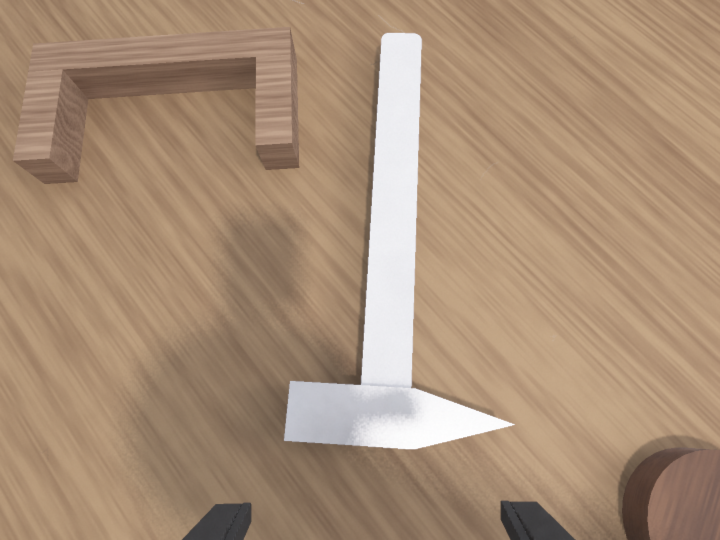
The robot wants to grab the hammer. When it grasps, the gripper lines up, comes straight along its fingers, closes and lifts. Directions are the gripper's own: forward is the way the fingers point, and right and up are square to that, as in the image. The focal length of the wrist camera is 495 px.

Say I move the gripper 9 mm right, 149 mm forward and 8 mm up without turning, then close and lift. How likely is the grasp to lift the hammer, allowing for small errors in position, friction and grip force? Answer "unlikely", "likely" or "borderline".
likely

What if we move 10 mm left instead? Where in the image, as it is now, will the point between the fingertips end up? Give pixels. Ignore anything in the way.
[328, 510]

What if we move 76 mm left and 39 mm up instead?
[23, 337]
